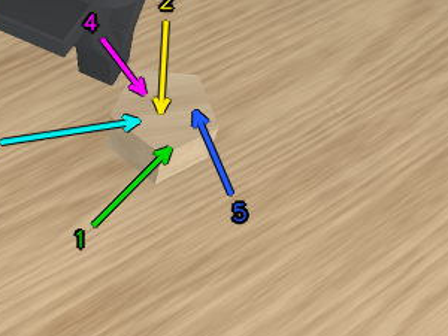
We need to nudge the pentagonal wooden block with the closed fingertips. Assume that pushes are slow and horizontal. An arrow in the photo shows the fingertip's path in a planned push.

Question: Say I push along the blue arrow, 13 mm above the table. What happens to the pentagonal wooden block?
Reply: It slides, and turns counterclockwise by about 40° (seen from above).
